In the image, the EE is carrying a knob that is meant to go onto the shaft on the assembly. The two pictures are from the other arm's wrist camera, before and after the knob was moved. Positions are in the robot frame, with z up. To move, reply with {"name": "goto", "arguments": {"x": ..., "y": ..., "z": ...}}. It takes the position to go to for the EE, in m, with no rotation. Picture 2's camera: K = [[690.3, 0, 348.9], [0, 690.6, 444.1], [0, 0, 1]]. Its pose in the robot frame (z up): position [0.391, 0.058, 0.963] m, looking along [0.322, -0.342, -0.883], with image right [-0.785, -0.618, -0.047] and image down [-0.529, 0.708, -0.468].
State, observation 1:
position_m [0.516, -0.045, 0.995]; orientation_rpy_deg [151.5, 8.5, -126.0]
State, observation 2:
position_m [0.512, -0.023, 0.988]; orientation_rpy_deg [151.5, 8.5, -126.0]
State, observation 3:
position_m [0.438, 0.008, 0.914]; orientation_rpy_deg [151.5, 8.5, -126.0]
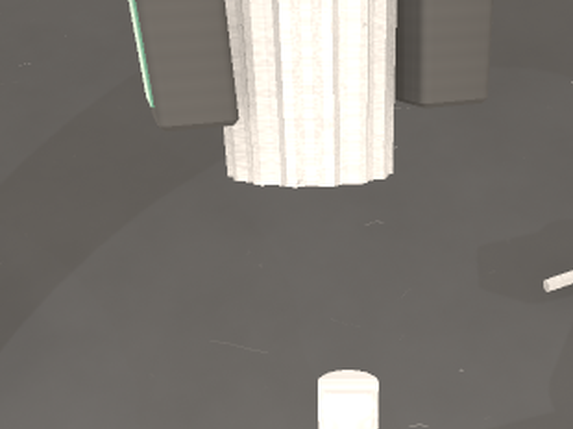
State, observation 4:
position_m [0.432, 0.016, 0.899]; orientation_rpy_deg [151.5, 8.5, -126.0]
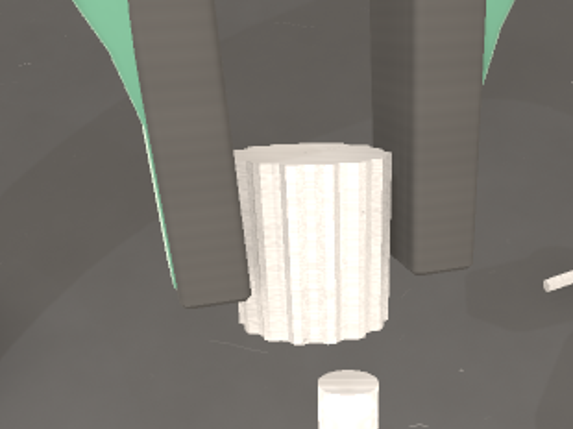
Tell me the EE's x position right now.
0.432 m
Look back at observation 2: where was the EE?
[0.512, -0.023, 0.988]
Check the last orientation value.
[151.5, 8.5, -126.0]
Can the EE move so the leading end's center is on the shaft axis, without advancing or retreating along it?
{"name": "goto", "arguments": {"x": 0.429, "y": 0.013, "z": 0.898}}
